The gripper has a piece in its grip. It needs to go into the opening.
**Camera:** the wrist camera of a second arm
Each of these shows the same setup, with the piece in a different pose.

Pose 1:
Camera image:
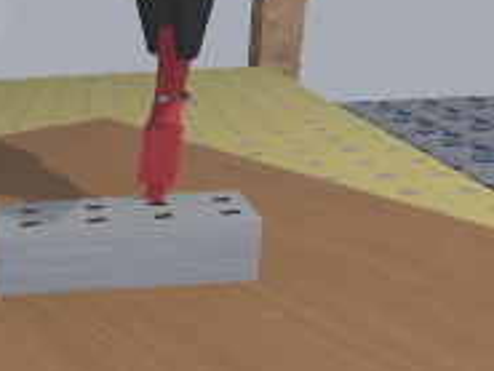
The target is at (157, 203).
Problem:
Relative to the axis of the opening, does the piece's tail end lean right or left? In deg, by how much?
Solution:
Right, 8°
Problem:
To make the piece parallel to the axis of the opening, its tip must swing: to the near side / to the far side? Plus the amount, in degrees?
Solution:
Far side, 9°
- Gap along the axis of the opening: 1.7 mm

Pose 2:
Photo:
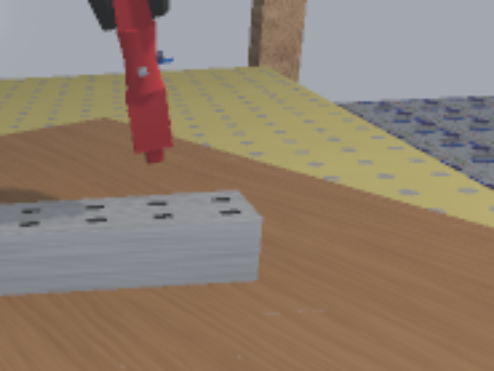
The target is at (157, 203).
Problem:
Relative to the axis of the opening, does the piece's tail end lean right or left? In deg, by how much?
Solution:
Left, 7°
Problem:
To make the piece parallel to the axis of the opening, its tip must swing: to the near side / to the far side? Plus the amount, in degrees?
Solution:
Near side, 17°
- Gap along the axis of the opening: 19.1 mm

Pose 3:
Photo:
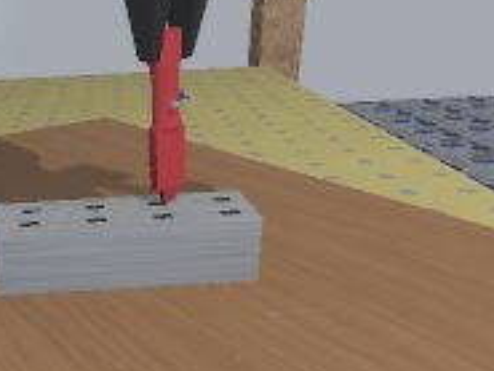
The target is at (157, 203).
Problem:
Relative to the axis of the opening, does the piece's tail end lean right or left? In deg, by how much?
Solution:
Left, 2°
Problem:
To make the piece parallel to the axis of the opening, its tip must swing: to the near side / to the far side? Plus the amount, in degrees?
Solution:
Near side, 3°
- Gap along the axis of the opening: 0.4 mm

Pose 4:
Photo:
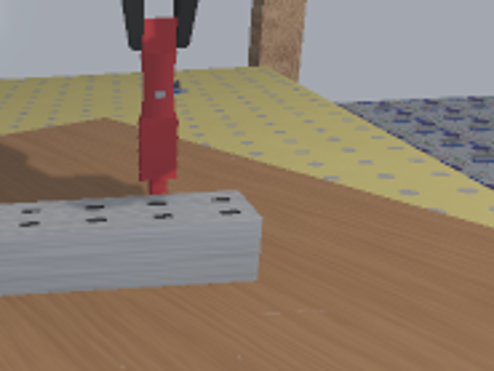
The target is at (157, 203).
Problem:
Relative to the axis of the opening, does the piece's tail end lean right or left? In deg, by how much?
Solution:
0°
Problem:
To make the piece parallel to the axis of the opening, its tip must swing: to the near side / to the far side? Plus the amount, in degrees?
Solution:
0°
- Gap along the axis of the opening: 4.8 mm

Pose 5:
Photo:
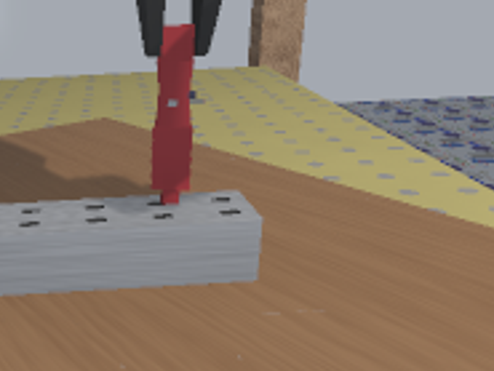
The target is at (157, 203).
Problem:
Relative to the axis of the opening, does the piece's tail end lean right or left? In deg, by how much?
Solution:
Right, 1°
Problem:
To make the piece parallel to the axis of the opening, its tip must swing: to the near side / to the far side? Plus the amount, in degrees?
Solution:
0°
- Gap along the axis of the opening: 2.4 mm

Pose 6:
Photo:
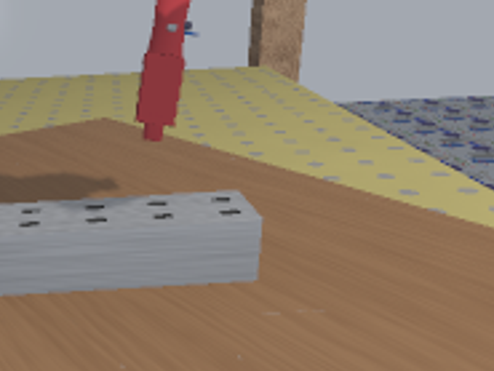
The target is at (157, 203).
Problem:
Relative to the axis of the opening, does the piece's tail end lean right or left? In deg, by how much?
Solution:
Right, 9°
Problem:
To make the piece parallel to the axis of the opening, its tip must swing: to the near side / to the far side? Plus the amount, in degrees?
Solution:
Far side, 15°
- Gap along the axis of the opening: 30.3 mm

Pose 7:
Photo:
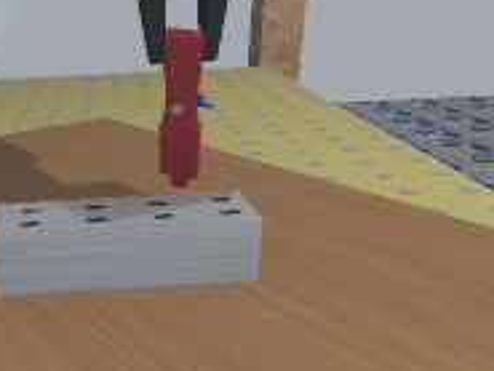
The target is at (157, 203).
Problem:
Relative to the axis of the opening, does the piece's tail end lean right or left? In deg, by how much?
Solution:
0°
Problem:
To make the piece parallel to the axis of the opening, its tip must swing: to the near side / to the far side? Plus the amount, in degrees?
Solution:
Near side, 26°
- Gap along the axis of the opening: 8.2 mm

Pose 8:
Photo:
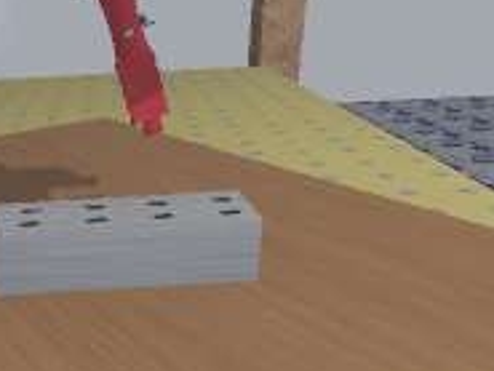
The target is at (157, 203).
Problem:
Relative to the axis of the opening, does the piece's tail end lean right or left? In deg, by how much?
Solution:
Left, 16°
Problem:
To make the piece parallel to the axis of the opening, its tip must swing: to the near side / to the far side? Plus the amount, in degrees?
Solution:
Near side, 2°
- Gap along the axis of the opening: 29.7 mm
